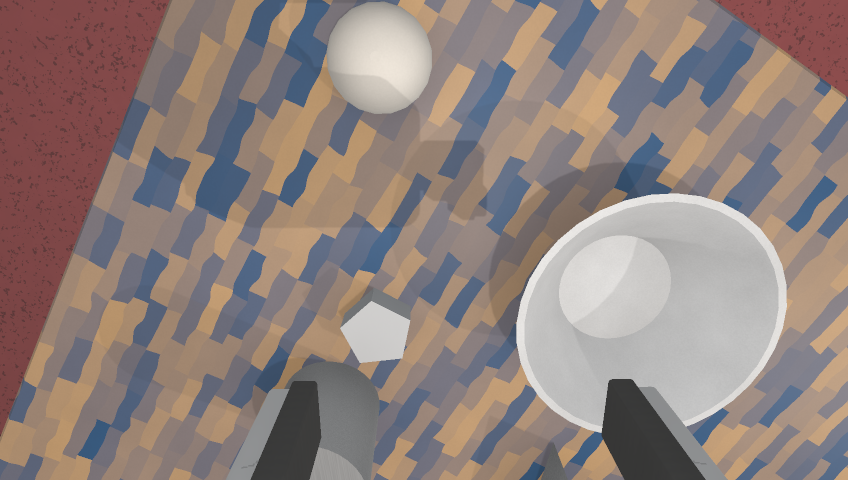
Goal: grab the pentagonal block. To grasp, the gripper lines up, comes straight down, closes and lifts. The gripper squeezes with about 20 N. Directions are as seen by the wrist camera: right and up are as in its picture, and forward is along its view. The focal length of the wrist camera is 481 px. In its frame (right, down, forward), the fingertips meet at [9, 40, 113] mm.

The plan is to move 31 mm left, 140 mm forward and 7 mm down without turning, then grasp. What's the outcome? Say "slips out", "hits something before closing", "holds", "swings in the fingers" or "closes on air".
holds

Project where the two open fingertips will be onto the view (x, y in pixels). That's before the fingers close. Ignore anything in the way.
[318, 329] and [445, 329]

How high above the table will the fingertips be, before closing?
10 mm

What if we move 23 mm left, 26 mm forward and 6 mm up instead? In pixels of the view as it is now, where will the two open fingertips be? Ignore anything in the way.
[260, 356] and [492, 354]

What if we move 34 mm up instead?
[319, 263] and [604, 262]
